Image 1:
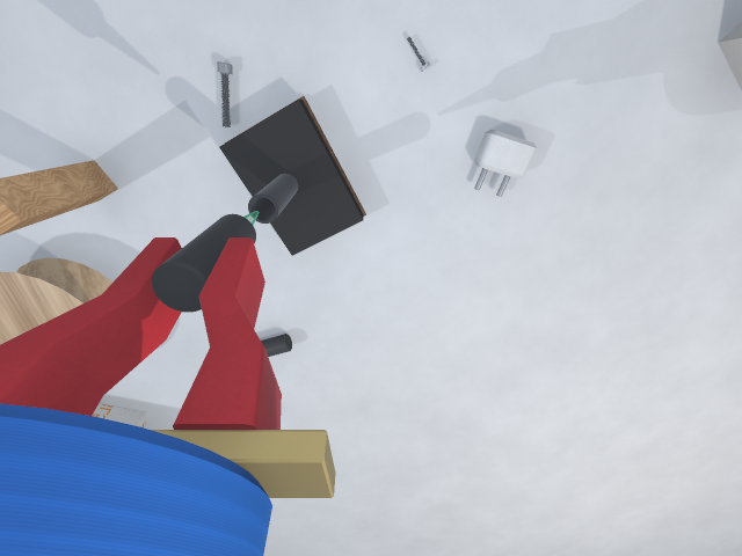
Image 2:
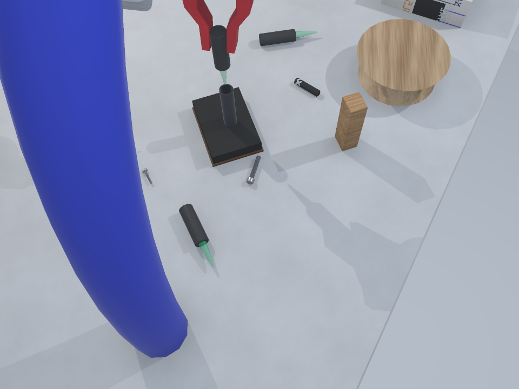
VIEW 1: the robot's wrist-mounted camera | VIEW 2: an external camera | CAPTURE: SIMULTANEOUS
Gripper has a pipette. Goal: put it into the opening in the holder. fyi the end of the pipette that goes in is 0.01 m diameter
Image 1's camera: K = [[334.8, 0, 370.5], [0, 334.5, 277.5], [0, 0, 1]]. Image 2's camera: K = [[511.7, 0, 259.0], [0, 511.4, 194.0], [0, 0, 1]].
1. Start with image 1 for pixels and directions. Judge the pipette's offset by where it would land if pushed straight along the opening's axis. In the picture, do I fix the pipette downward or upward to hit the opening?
Fix it downward in the picture.
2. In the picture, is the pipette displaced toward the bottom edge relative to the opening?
No
